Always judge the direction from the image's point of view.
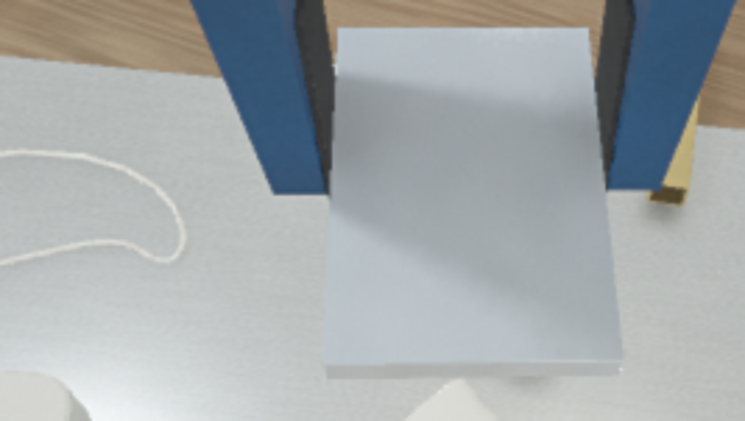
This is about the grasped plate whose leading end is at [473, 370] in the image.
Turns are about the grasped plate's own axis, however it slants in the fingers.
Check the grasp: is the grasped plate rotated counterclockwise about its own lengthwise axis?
No
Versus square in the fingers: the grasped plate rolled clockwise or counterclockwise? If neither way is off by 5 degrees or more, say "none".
none
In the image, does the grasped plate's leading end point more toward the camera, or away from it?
Toward
